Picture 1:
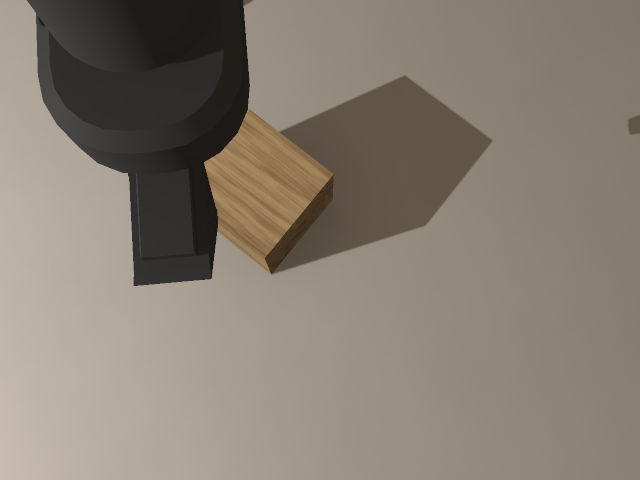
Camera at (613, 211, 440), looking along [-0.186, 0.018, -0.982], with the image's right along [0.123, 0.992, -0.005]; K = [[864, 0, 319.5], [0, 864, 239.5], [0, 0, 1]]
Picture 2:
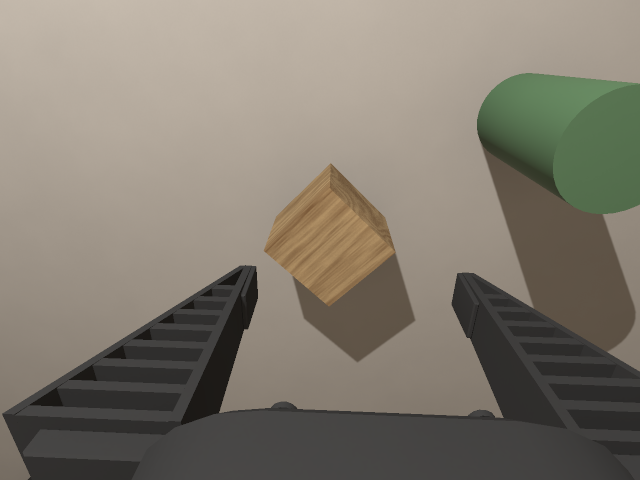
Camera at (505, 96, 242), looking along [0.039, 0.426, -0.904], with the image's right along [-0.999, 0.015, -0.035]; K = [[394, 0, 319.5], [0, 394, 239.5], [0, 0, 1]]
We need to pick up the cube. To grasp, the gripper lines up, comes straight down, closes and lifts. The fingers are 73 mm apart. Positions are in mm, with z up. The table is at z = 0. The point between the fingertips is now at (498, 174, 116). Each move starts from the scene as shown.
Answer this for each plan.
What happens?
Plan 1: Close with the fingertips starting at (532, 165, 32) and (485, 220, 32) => It's held firmly, and lifts cleanly.
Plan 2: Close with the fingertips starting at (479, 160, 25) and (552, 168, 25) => It slips out as the fingers close.
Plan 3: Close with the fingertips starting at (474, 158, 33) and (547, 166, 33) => It slips out as the fingers close.
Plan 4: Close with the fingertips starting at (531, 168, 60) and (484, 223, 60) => The fingers miss it, and close on air.
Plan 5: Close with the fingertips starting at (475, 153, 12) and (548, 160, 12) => It slips out as the fingers close.
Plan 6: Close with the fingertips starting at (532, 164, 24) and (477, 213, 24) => It's held firmly, and lifts cleanly.
